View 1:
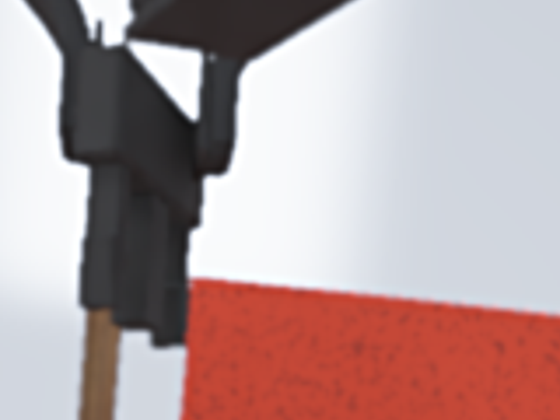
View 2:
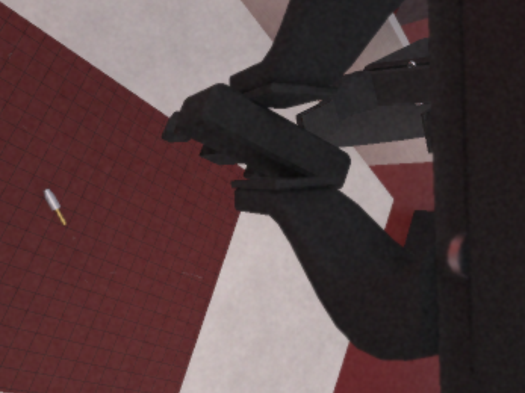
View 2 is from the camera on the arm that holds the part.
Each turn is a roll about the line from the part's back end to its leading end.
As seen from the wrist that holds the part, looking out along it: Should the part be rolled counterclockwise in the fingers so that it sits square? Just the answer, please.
yes
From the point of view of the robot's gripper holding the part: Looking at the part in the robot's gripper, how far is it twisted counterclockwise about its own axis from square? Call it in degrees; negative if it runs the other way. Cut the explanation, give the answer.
-26
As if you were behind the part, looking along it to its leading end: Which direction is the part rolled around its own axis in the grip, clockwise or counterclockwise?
clockwise
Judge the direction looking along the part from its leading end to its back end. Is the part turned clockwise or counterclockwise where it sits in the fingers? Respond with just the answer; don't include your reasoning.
counterclockwise
